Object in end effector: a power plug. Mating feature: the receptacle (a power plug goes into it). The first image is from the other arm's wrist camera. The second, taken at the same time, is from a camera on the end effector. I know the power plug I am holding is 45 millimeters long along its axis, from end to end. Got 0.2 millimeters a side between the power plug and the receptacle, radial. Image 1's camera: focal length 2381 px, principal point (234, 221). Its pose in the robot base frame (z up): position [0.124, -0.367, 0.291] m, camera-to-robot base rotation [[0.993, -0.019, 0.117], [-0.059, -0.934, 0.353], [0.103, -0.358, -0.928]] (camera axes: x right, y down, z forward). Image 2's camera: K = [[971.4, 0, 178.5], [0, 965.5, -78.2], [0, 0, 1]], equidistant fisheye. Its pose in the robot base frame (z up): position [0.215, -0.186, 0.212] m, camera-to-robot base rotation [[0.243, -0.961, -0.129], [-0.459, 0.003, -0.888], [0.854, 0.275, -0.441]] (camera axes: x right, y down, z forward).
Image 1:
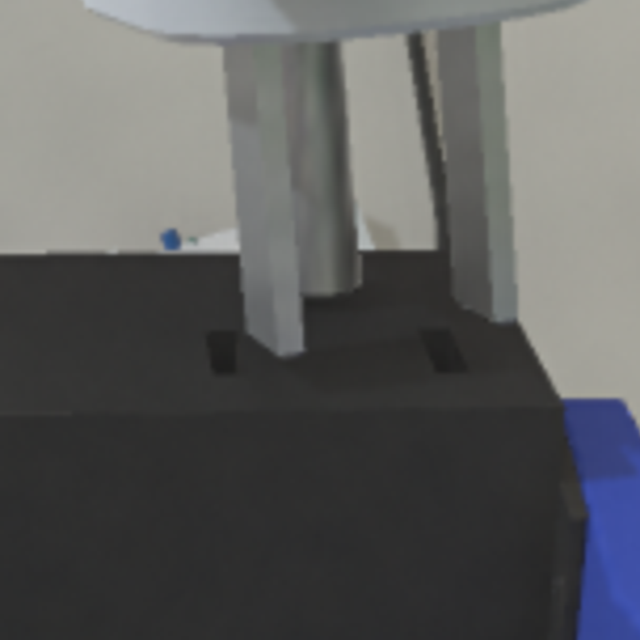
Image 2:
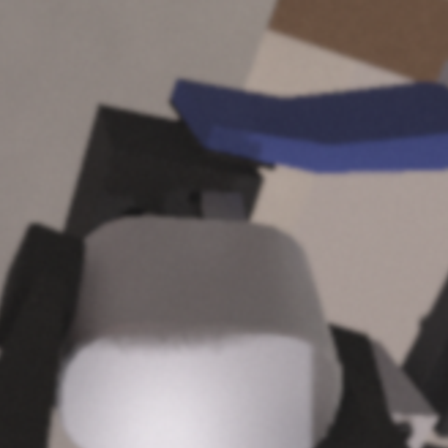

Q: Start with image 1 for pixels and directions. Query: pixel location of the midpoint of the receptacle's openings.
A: (324, 319)
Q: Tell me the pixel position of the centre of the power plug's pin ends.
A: (353, 313)
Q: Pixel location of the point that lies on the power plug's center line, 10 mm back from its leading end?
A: (340, 145)
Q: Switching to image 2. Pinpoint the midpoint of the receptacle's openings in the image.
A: (167, 227)
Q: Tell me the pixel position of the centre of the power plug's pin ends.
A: (185, 226)
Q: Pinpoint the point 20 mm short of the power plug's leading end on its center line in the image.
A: (191, 295)
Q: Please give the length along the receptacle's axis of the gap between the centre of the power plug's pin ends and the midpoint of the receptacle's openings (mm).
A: 1.3
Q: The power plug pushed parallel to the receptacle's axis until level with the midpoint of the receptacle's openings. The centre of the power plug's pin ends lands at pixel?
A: (184, 222)
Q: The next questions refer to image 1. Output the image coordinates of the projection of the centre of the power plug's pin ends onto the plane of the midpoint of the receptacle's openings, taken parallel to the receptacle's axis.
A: (352, 334)
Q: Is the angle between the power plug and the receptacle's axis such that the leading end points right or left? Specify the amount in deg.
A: 6° right
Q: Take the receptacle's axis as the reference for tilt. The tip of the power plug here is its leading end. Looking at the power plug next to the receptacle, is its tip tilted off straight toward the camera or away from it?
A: Its tip is tilted off toward the camera.
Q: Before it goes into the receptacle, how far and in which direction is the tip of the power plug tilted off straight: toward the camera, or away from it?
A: 7° toward the camera
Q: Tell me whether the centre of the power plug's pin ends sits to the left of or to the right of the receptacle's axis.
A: right
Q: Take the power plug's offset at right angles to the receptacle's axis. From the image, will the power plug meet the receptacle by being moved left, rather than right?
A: Yes
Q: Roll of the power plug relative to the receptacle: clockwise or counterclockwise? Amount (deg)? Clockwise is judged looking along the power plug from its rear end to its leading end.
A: 11° counterclockwise
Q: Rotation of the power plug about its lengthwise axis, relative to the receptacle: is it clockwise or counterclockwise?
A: counterclockwise
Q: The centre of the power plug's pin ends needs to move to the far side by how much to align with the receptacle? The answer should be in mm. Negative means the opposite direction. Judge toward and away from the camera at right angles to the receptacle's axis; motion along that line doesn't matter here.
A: 2.2
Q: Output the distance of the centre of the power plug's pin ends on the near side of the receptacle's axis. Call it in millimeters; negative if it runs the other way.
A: 2.2
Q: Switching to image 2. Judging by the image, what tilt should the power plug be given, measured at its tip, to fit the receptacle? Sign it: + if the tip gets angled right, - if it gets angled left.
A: -9°
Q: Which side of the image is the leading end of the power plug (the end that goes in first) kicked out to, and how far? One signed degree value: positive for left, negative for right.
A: -9°
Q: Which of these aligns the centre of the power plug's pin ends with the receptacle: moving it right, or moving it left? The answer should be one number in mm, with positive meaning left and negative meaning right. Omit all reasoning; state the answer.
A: 2.8
